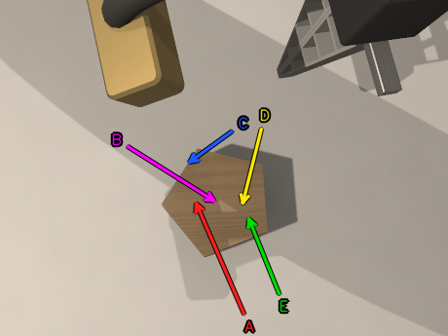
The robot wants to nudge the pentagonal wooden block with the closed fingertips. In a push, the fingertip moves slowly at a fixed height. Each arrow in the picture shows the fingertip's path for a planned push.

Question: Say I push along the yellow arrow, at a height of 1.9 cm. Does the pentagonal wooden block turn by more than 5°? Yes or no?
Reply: Yes
